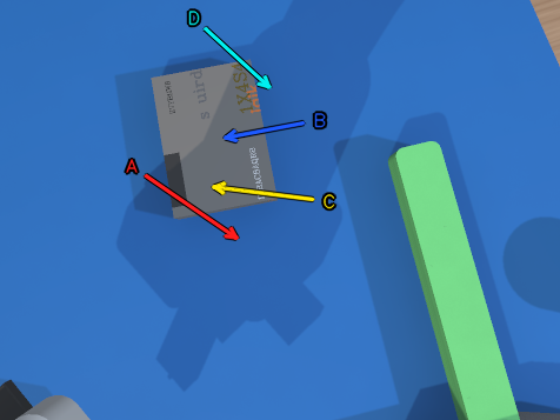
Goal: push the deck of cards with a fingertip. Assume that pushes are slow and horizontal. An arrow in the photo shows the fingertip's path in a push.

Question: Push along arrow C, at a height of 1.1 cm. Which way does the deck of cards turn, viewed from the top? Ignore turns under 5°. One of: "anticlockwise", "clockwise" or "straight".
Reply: clockwise
